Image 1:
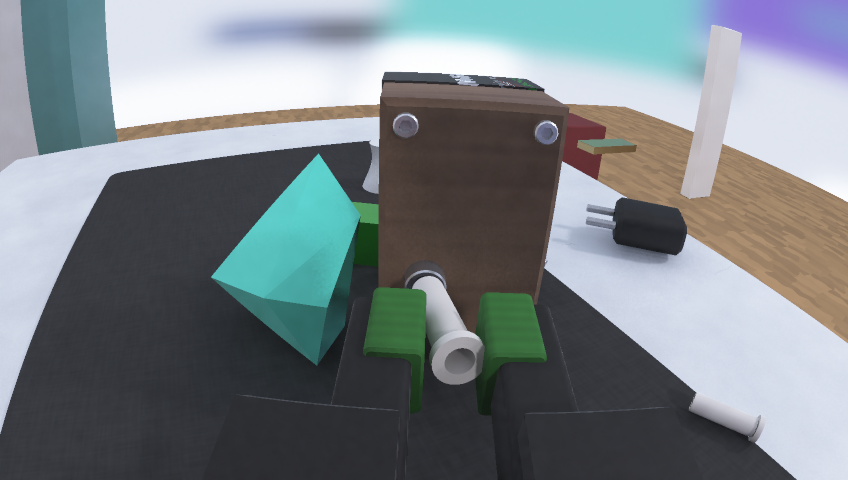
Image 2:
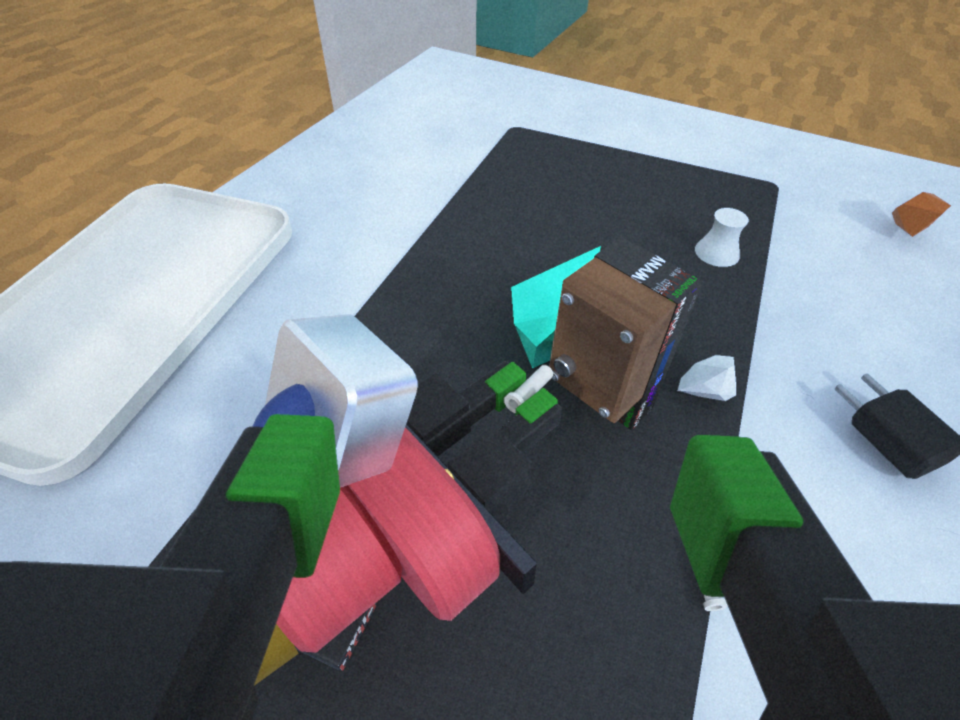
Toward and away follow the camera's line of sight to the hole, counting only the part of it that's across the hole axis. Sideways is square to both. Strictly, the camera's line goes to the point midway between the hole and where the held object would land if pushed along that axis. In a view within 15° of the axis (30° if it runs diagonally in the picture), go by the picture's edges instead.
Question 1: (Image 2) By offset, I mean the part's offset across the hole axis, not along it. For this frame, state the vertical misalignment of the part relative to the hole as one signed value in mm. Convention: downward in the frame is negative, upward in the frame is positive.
+3.1 mm
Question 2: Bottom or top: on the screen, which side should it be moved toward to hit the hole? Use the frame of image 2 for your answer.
bottom
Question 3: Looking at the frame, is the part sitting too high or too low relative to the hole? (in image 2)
Too high
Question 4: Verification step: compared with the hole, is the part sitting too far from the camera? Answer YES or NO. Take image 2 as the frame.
NO
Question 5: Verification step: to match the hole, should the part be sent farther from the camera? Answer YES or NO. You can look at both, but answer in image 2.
YES
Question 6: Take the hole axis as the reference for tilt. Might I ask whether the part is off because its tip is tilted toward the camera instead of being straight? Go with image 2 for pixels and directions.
No
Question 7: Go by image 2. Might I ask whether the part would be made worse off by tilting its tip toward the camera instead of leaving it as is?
No
